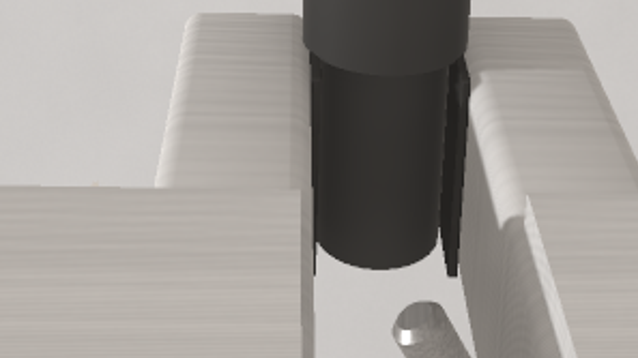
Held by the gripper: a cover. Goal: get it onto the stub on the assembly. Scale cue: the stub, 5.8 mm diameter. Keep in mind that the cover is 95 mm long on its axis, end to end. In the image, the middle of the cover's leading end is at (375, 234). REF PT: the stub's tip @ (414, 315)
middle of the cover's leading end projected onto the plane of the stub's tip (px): (401, 278)
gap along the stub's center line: 6.2 mm
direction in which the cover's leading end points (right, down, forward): [-0.02, 0.94, 0.34]
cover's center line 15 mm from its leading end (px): (381, 107)

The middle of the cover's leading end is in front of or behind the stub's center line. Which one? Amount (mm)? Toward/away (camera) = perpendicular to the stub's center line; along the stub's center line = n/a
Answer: 6.6 mm behind

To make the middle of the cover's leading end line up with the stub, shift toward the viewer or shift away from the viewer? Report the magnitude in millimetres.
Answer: 6.6 mm toward
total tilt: 28°
